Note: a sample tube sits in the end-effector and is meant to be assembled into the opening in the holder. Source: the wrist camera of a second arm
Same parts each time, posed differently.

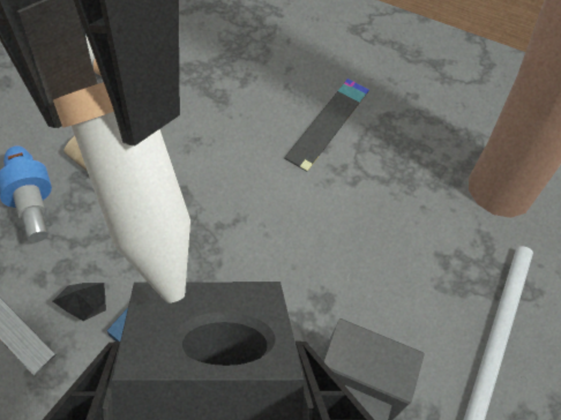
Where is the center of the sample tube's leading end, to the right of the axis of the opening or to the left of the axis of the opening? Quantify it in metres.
left, 0.0130 m
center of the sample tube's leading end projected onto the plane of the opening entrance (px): [175, 325]
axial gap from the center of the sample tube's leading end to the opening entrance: 0.0081 m

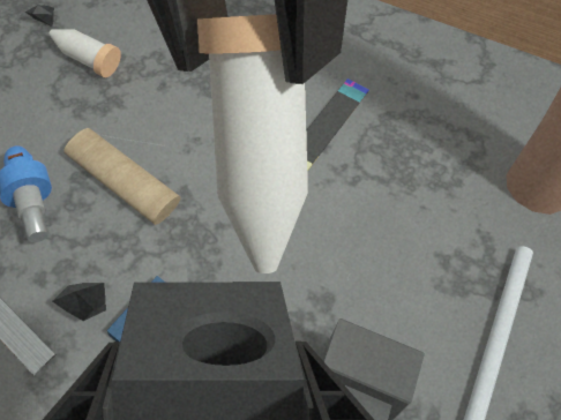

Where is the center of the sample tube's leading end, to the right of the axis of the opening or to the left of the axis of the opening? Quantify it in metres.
right, 0.0100 m
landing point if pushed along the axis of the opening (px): [263, 353]
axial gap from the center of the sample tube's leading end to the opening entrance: 0.0230 m

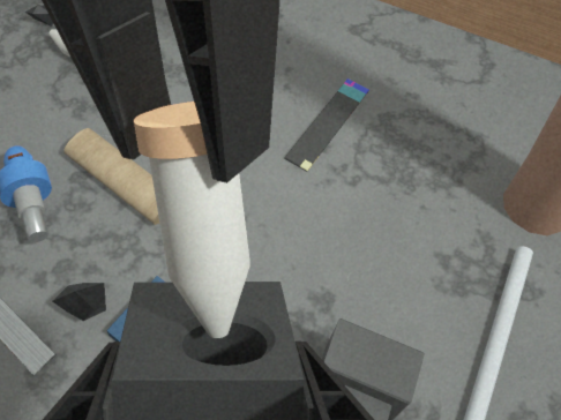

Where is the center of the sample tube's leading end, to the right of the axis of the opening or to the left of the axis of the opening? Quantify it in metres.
left, 0.0017 m
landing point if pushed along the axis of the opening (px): [218, 334]
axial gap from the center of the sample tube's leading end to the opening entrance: 0.0005 m

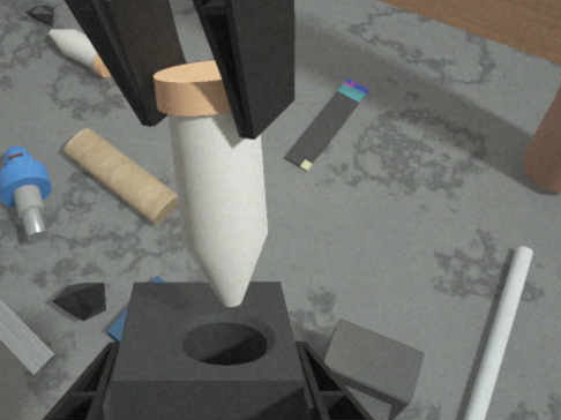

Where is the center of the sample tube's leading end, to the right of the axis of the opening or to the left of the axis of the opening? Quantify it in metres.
right, 0.0017 m
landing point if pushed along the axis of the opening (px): [231, 339]
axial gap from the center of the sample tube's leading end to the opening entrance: 0.0110 m

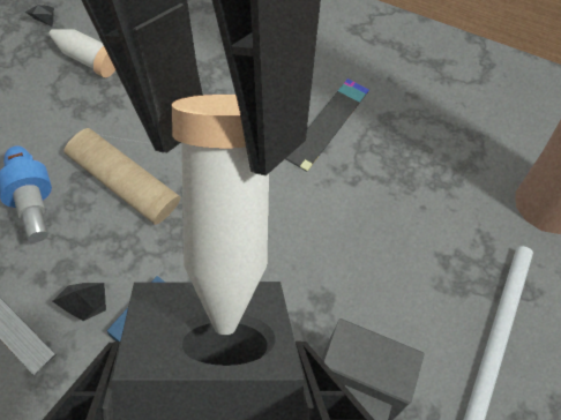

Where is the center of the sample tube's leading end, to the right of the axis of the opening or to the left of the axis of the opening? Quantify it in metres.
0.0000 m
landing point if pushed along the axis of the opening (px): [224, 336]
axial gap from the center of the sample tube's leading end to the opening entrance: 0.0022 m

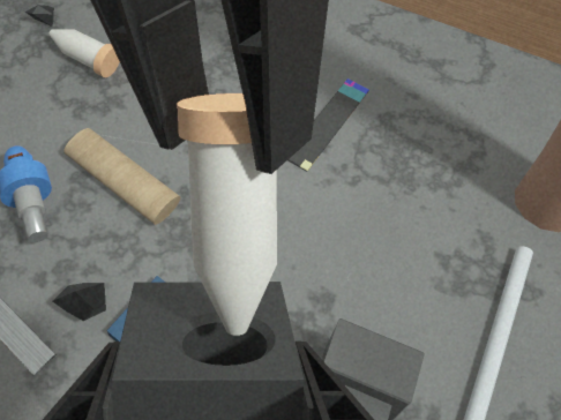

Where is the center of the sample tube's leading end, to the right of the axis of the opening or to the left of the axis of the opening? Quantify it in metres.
right, 0.0031 m
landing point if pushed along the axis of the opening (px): [236, 339]
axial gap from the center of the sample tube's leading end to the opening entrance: 0.0028 m

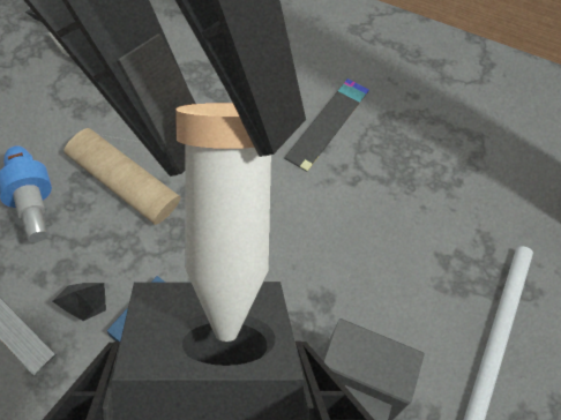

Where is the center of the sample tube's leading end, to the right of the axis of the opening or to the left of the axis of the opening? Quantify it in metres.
right, 0.0003 m
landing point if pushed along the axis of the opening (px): [226, 337]
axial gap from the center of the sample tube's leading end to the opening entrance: 0.0003 m

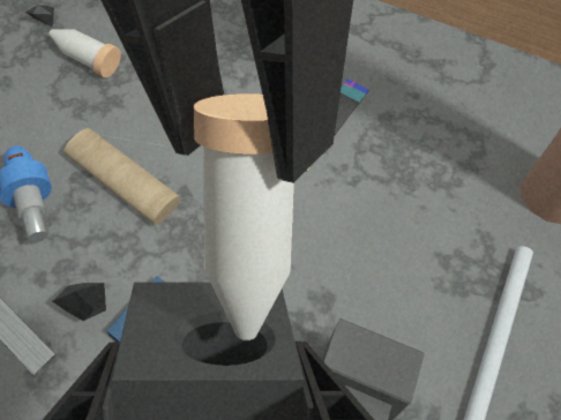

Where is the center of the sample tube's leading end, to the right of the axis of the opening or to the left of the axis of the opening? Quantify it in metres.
right, 0.0055 m
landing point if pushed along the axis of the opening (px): [246, 344]
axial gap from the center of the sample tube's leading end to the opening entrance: 0.0029 m
